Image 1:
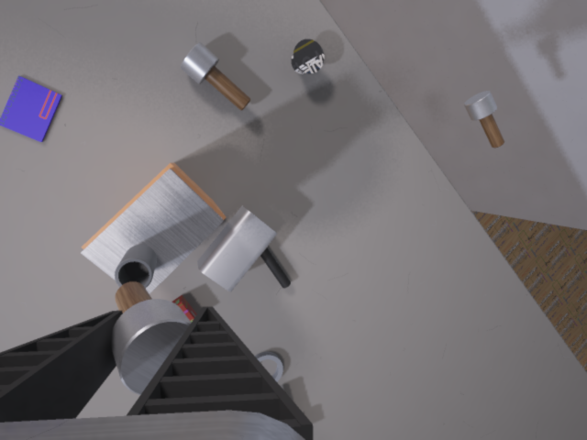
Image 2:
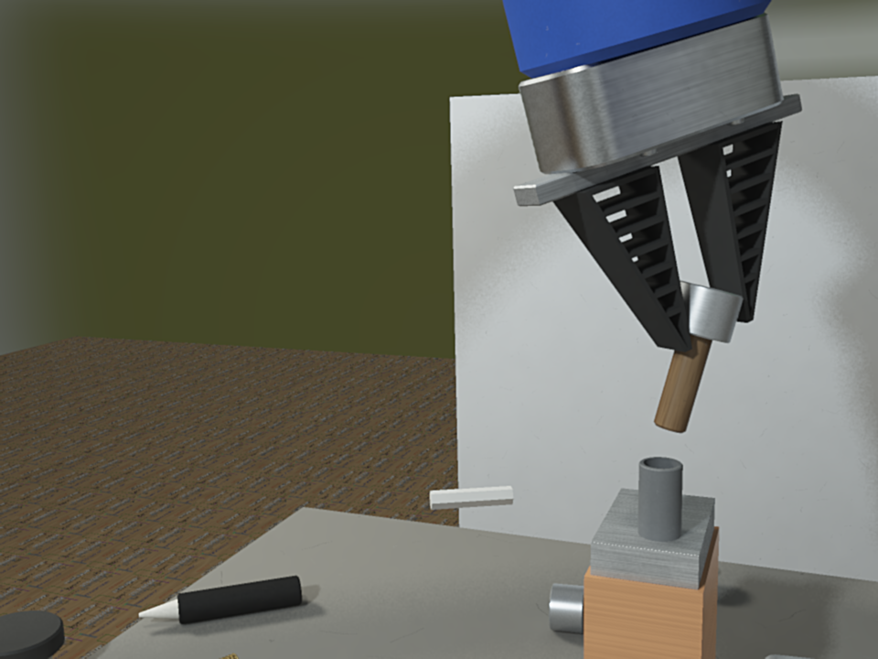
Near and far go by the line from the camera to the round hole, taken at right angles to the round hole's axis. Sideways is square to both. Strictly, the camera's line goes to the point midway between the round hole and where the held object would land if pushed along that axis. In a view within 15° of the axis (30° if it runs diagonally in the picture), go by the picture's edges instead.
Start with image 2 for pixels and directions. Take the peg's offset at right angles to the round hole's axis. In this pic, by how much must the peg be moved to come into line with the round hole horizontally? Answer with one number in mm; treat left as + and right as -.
+2.4 mm
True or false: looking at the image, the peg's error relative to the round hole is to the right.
True
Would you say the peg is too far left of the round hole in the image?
No
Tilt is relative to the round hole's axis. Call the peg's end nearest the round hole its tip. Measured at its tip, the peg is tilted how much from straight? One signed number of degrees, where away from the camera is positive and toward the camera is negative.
-8°
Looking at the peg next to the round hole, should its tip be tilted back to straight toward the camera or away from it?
Its tip should be tilted back away from the camera.
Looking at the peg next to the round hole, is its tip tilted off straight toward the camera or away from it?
Its tip is tilted off toward the camera.
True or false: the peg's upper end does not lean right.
false
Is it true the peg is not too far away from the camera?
Yes
